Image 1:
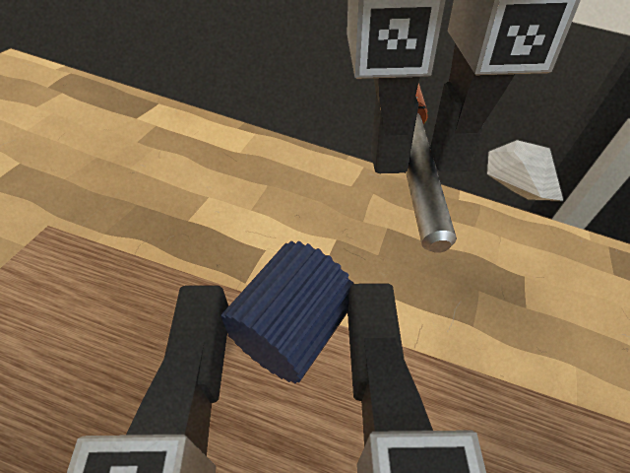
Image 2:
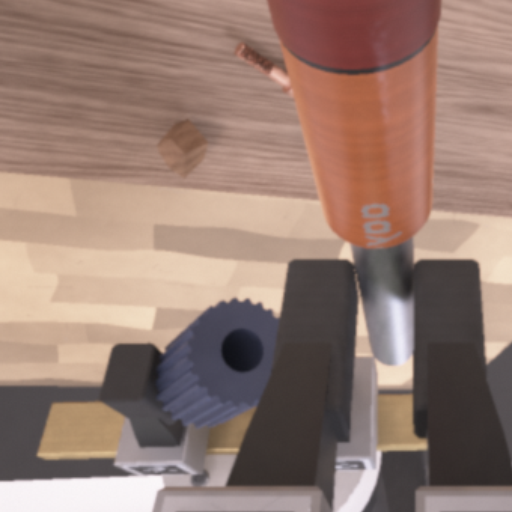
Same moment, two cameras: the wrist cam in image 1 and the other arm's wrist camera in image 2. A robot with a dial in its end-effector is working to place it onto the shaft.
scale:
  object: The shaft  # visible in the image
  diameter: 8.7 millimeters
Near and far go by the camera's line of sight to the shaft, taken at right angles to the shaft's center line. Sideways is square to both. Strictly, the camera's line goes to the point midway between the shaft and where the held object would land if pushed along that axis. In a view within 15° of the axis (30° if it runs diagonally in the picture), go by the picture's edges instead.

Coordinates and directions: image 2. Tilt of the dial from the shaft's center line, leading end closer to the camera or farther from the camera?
closer
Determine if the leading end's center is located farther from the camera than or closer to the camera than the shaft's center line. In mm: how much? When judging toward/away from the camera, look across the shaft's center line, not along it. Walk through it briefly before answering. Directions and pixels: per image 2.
Image 2: leading end at (242, 350), shaft at (393, 346)
Image 1: leading end at (318, 274), shaft at (440, 246)
Let g be the gap along the axis, d the offset away from image 2's camera, and s the offset to the right in image 2
s ≈ -27.2 mm
In image 2 it looks -3.0 mm out along the axis: 0.33 g - 0.89 d - 0.31 s = -3.0
In image 1 it looks 0.0 mm out along the axis: 0.82 g + 0.39 d + 0.42 s = 0.0
Solving: g = 6.6 mm, d = 15.3 mm
Answer: 15.3 mm farther
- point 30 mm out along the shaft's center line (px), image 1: (470, 362)
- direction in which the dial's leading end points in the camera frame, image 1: [0.56, -0.66, 0.50]
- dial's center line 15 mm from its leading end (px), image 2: (217, 367)
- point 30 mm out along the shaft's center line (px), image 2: (397, 389)
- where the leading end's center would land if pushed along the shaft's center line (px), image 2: (234, 339)
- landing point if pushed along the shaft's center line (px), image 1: (317, 253)
